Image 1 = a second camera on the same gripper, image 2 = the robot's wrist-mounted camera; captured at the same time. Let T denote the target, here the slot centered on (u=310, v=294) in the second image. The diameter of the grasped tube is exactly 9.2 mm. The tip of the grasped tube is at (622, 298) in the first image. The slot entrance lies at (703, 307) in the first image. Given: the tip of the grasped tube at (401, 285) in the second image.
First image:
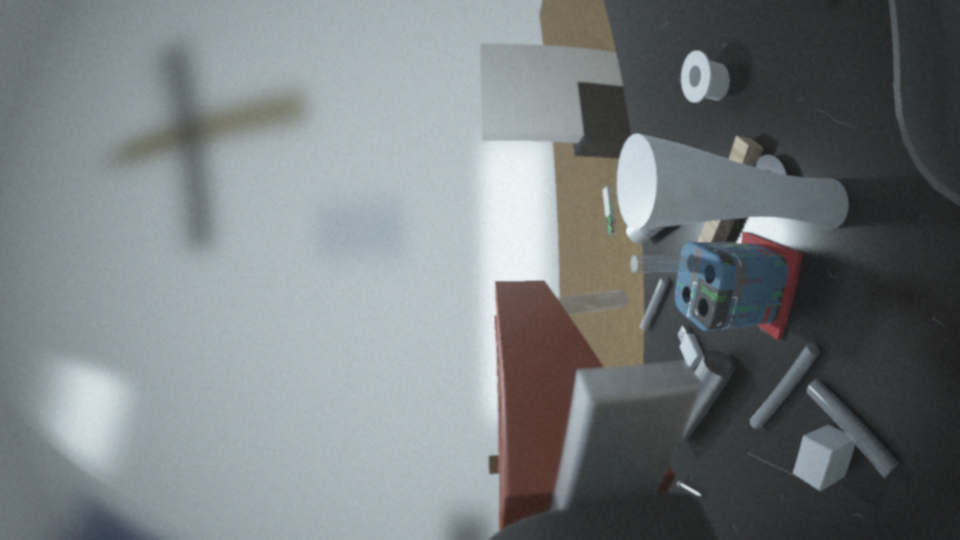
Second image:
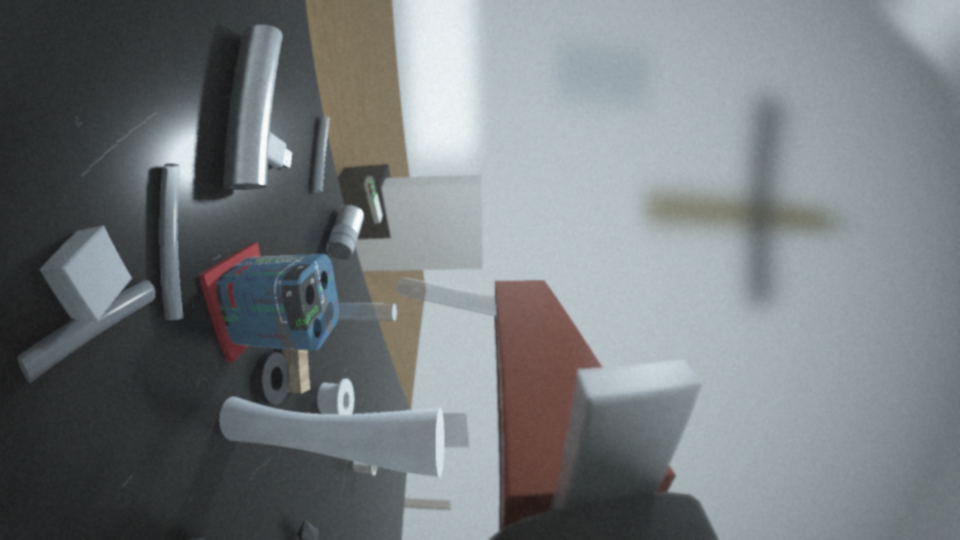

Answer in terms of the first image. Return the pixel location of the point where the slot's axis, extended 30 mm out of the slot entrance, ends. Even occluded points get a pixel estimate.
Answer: (657, 310)
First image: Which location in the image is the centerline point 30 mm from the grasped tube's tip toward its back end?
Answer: (578, 304)
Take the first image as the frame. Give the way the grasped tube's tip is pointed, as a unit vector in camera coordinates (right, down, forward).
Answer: [0.94, -0.05, 0.34]
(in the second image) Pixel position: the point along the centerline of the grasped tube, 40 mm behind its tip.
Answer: (474, 301)
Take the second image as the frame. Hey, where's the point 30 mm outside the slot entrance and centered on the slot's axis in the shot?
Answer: (364, 295)
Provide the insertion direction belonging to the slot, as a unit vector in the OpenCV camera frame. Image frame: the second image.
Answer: [-1.00, 0.01, 0.00]
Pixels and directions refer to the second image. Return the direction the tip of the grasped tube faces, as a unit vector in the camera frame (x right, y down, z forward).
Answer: [-0.94, -0.17, 0.29]
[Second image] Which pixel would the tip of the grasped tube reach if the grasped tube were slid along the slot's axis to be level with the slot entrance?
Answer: (321, 286)
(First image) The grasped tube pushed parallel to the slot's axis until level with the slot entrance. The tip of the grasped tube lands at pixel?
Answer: (691, 295)
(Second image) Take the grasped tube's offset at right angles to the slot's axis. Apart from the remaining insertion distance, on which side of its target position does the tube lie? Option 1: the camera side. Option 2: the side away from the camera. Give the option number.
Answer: 2
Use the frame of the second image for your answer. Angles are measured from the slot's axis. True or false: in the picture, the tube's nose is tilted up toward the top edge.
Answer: True
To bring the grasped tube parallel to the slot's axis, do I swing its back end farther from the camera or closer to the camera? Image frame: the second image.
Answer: farther
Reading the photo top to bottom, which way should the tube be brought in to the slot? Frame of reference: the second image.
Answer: Toward the bottom
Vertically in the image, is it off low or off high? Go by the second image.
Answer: High
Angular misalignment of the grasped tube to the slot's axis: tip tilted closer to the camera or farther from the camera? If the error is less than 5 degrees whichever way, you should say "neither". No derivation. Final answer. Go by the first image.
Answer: farther
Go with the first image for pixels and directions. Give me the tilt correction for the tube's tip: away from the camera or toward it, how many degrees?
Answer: Toward the camera, 20°
